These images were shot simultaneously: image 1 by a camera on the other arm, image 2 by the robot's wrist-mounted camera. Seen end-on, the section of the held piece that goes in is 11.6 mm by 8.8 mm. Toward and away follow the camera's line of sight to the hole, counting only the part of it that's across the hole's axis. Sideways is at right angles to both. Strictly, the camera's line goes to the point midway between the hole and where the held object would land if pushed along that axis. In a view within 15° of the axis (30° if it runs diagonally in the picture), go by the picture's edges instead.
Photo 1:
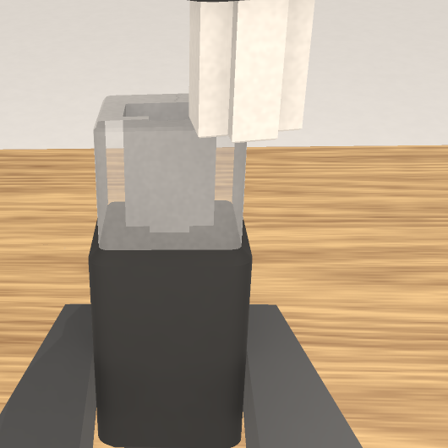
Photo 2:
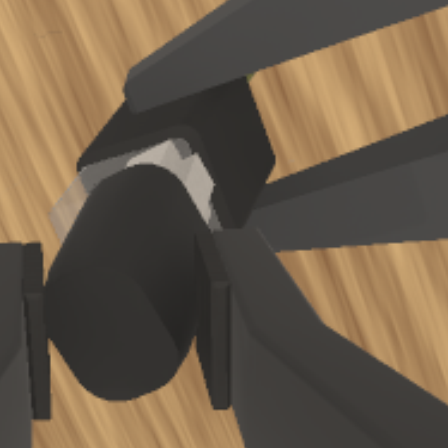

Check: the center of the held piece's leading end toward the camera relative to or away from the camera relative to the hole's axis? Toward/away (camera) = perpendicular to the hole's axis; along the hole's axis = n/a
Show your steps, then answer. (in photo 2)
Photo 2: tip at [170, 184], hole at [124, 253]
Photo 1: tip at [243, 124], hole at [169, 108]
Let g be the gap along the axis, d the offset away from photo 2's camera, and s the offset to the right in photo 2
s ≈ 0.4 mm
In photo 2 it looks -11.4 mm out along the axis: 0.53 g + 0.85 d = -11.4
In photo 1 it looks -1.9 mm out along the axis: 0.97 g + 0.19 d - 0.15 s = -1.9
Solving: g = 0.8 mm, d = -13.9 mm
Answer: toward
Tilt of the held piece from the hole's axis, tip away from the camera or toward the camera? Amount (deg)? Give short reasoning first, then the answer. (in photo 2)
If it were straight, the held piece would be seen about 29° from end-on
It's seen about 25° from end-on
Its tail end leans 29 - 25 = 4° toward the camera, so its tip points away from the camera
Answer: away, 4 degrees
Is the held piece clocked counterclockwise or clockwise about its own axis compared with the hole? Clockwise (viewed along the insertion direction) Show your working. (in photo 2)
Across its tip, its midline runs from [150, 148] to [191, 219]
Matched to the hole, that would run from [155, 146] to [185, 221]
So it's rolled about 8° counterclockwise
Answer: counterclockwise
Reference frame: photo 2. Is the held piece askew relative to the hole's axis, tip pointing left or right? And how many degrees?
left, 4 degrees
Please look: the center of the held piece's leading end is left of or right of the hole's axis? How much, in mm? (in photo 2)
right, 0.4 mm
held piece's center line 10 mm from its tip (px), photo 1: [248, 34]
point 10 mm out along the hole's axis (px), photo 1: [169, 27]
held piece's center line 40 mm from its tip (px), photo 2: [114, 323]
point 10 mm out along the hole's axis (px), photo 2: [103, 286]
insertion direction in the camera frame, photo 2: [0.31, -0.54, 0.78]
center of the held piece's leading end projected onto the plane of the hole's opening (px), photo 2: [172, 182]
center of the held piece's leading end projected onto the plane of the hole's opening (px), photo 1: [243, 130]
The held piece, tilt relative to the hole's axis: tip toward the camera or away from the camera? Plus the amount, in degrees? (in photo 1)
away, 6 degrees
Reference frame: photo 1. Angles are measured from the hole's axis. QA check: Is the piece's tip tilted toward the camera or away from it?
The tip is tilted 6° away from the camera.
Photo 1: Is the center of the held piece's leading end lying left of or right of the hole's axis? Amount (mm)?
right, 9.0 mm
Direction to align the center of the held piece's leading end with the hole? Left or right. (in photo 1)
left
